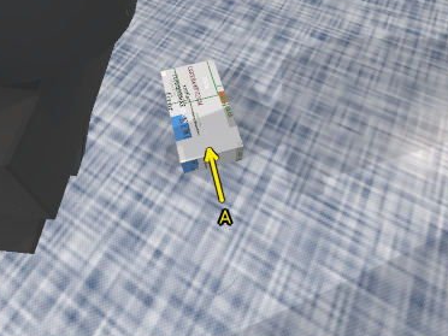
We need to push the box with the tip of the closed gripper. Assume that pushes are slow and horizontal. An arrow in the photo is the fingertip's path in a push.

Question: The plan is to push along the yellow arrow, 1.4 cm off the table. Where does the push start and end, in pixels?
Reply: From (222, 200) to (209, 149)

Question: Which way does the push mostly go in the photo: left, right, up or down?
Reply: up

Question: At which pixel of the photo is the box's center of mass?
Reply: (199, 113)

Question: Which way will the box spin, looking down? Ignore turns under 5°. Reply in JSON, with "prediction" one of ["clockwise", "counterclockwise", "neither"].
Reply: {"prediction": "neither"}
